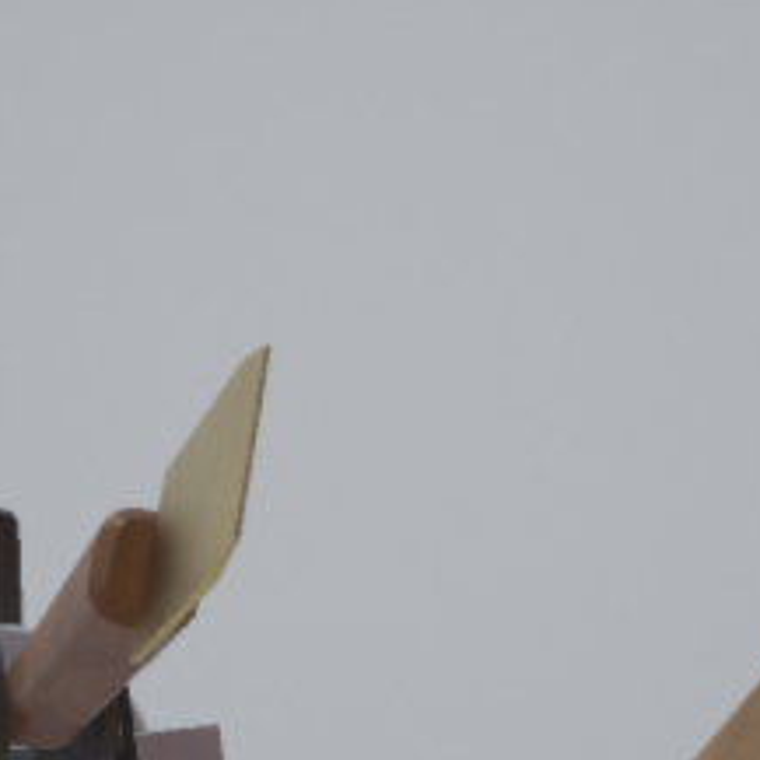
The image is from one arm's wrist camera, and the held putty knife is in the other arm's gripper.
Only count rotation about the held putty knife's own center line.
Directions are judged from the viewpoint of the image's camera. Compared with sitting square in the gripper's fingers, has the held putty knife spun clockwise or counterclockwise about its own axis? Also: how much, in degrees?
clockwise, 17°
